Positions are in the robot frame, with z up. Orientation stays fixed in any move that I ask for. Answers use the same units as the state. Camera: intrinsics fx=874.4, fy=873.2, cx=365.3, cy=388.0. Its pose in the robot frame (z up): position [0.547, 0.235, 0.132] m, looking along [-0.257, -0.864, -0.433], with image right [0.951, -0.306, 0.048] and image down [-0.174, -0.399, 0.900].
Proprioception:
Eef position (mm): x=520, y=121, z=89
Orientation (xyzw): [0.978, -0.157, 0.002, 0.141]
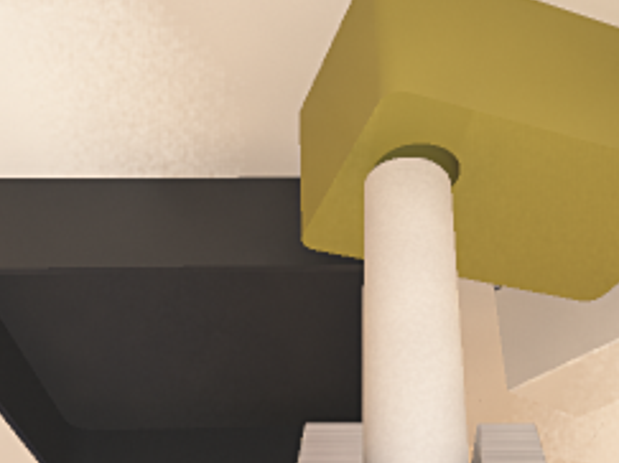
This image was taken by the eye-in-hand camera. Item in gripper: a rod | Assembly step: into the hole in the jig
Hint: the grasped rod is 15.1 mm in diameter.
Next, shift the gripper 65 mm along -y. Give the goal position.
x=520, y=56, z=89
